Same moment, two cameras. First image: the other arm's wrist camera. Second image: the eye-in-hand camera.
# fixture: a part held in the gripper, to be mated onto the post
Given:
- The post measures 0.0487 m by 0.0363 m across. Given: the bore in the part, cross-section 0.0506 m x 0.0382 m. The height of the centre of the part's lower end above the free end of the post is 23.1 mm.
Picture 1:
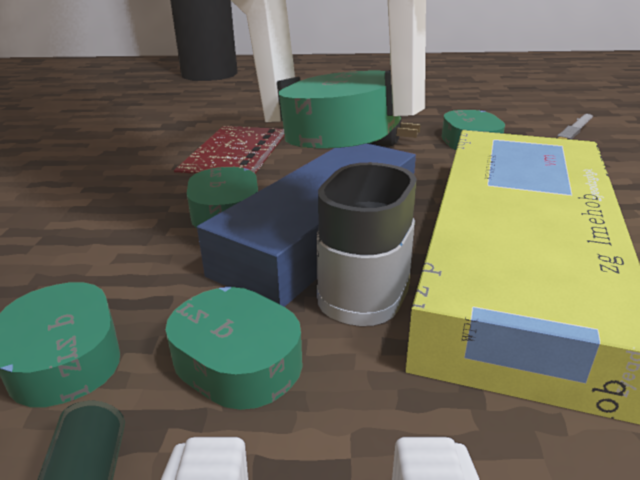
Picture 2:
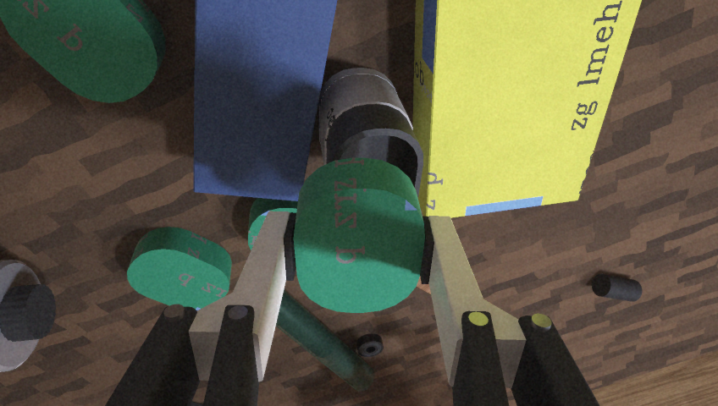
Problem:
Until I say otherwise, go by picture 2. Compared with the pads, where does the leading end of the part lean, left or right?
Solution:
Left
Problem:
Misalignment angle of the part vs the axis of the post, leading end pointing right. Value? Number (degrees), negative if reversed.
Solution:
6
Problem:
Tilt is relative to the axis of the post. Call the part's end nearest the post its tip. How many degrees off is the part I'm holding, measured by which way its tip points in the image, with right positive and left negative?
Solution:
6°
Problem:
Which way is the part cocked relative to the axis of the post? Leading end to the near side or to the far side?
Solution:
Far side
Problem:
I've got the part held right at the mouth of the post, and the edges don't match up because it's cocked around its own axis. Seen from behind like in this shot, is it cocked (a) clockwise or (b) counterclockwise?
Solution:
b
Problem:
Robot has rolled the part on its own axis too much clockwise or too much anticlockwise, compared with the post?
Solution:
anticlockwise
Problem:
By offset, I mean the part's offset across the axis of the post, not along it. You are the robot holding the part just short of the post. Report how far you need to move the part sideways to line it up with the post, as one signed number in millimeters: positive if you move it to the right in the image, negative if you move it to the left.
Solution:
+11 mm
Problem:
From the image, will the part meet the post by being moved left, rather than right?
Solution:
No
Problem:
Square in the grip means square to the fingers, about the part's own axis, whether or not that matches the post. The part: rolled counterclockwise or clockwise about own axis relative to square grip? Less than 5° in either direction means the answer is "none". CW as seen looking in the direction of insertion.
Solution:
none
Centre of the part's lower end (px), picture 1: [343, 128]
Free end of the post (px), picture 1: [368, 184]
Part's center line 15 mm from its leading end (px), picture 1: [340, 90]
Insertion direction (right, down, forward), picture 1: [0.01, 0.86, 0.52]
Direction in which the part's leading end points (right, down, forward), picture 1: [0.10, 0.89, 0.44]
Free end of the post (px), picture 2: [376, 182]
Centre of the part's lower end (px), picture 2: [357, 223]
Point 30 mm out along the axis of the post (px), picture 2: [391, 232]
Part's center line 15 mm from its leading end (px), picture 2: [358, 251]
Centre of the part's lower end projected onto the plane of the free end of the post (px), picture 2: [349, 185]
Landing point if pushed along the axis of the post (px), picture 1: [343, 181]
